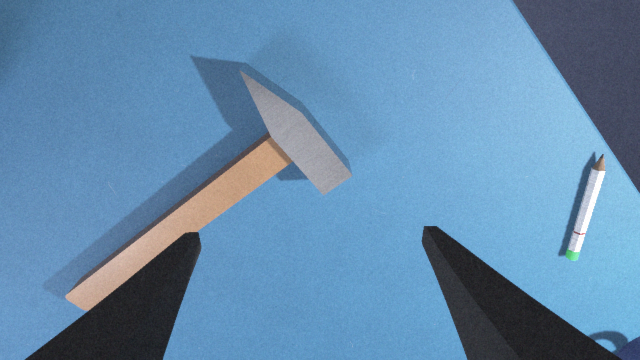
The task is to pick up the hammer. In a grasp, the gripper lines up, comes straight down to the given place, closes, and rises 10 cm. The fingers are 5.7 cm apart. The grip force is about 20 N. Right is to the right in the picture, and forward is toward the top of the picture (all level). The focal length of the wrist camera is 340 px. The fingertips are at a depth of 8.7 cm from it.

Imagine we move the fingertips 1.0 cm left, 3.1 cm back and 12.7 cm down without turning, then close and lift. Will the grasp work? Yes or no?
No
